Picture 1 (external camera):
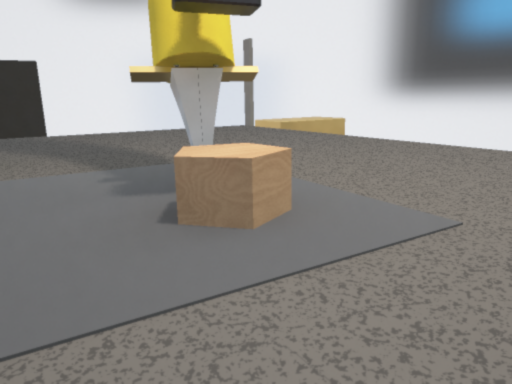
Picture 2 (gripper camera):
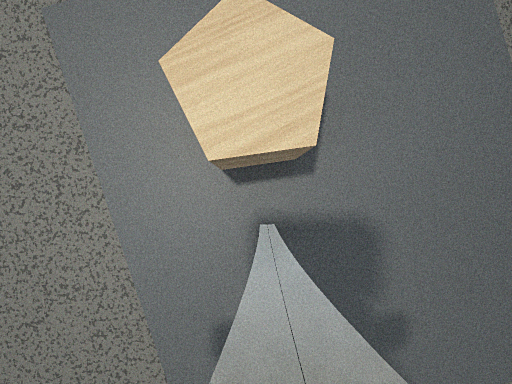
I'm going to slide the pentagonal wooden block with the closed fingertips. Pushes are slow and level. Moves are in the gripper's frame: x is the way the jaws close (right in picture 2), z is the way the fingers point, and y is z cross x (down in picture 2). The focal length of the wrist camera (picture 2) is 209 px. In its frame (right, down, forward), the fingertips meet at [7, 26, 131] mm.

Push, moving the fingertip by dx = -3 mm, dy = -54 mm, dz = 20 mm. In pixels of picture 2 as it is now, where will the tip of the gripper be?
[259, 140]

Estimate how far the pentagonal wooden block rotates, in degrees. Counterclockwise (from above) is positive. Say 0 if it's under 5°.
0

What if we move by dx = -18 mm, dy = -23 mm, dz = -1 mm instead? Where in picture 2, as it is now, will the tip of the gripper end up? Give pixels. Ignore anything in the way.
[236, 200]
